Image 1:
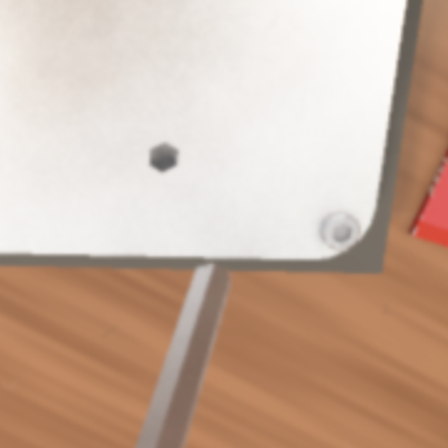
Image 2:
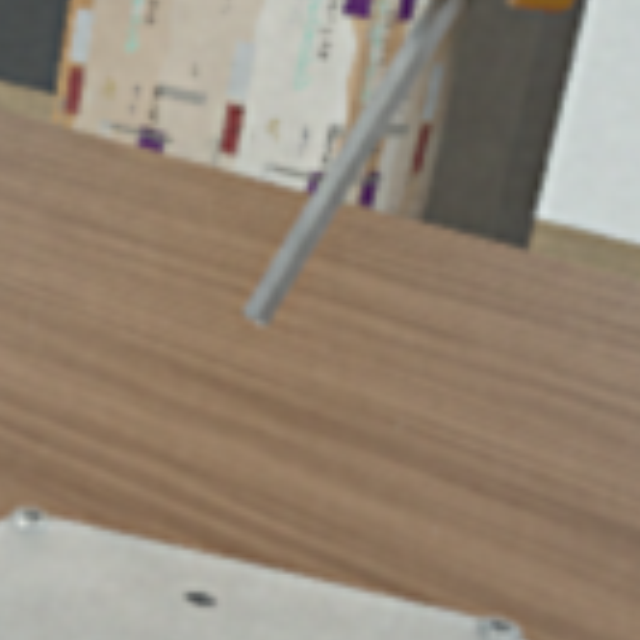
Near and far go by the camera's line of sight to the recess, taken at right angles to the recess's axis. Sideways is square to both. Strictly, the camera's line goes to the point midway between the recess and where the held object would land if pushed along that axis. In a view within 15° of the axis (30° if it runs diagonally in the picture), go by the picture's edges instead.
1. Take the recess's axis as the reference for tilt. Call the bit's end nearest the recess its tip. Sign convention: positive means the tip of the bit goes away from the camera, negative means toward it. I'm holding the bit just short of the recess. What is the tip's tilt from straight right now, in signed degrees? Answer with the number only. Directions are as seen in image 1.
-4
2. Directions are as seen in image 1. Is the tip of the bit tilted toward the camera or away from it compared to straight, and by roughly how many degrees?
Toward the camera, 4°
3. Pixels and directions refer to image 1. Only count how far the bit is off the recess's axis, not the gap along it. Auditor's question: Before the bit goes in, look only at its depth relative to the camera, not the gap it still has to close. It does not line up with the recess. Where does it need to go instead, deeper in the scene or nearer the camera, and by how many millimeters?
Nearer the camera, 0.7 mm
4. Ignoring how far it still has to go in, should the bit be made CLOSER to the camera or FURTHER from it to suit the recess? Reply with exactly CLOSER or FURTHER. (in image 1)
CLOSER
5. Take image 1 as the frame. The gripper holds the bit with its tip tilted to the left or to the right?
The tip is tilted to the right.
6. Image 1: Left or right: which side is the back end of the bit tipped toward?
Left
